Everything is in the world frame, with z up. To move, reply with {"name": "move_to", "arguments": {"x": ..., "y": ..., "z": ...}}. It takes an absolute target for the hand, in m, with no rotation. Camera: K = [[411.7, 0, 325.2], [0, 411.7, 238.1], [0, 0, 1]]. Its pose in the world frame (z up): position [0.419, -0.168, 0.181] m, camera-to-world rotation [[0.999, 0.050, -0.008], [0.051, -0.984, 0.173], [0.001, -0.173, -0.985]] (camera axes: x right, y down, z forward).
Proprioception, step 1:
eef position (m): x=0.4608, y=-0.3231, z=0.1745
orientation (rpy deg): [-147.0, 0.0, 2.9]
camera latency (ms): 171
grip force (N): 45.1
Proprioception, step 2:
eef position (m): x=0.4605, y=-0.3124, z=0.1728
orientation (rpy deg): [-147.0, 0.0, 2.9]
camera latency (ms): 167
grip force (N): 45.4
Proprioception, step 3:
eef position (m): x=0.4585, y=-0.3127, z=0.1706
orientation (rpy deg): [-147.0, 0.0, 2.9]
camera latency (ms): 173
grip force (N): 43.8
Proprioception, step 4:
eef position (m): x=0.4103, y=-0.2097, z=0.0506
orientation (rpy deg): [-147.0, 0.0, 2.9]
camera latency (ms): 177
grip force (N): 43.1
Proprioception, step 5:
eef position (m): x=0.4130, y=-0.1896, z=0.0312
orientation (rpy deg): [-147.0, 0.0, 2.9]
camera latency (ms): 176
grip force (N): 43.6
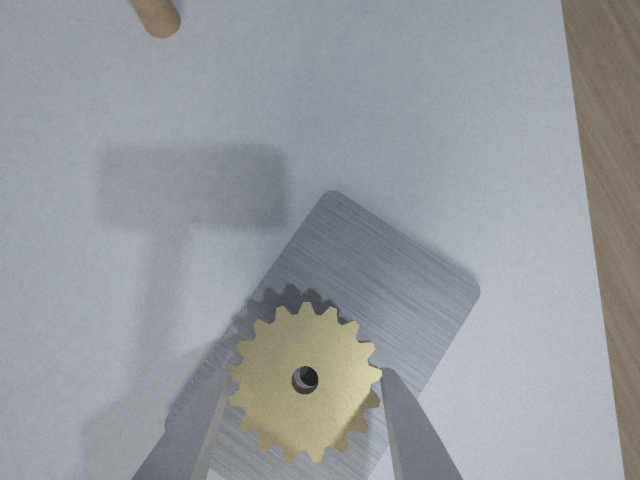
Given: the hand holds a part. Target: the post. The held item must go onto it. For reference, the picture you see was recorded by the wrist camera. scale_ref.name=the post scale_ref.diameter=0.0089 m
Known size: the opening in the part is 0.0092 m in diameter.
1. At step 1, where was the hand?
x=0.4608, y=-0.3231, z=0.1745
